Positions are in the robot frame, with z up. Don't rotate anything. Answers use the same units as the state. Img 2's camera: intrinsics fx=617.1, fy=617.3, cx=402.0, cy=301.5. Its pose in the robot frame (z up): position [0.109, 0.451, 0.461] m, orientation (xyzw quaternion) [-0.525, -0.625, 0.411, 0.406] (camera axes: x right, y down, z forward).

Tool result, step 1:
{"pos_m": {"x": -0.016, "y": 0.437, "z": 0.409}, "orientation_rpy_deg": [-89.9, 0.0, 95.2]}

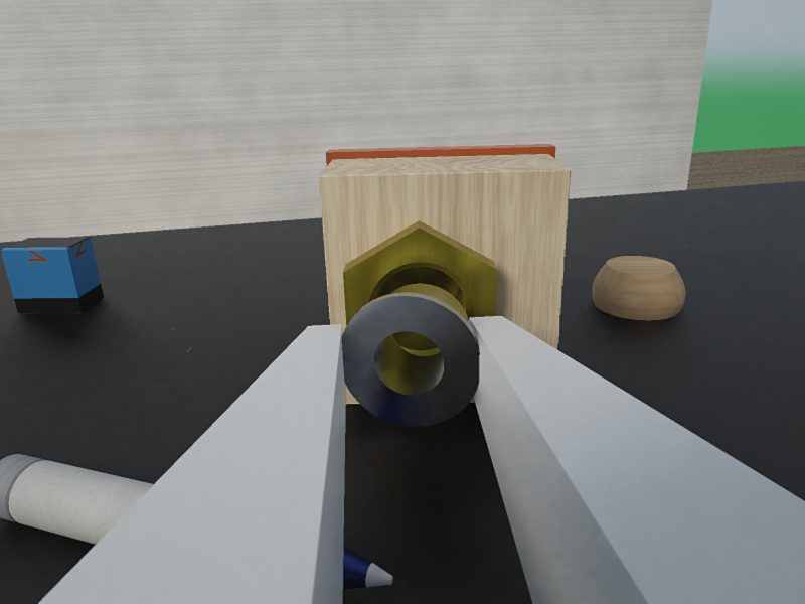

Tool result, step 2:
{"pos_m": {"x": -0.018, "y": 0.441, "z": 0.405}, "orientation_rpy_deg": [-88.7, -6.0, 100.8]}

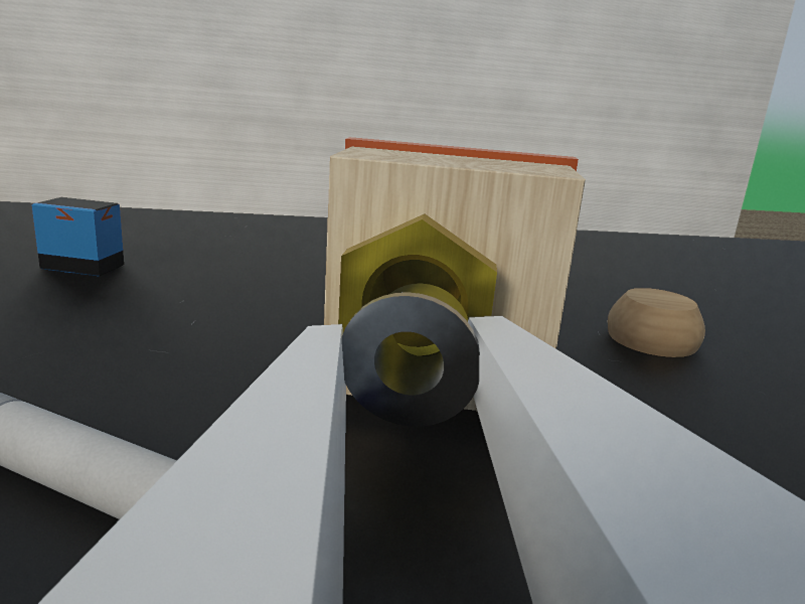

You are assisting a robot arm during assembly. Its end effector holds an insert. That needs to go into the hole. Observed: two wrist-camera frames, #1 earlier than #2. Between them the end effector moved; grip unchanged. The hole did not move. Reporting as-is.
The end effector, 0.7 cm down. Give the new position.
{"x": -0.018, "y": 0.441, "z": 0.398}
